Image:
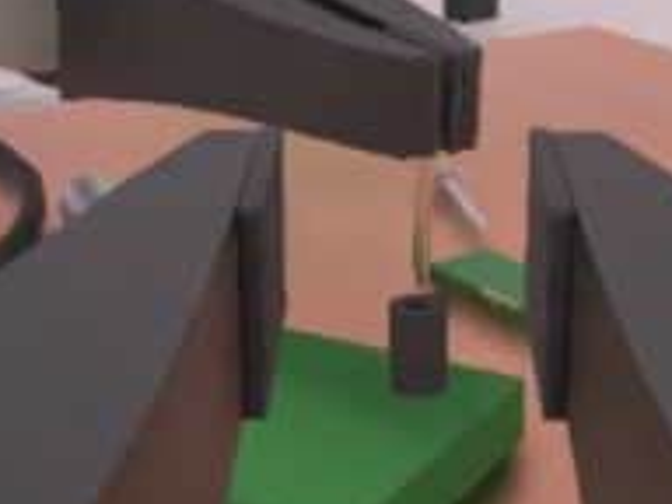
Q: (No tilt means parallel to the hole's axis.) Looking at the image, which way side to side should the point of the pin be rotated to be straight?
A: Right
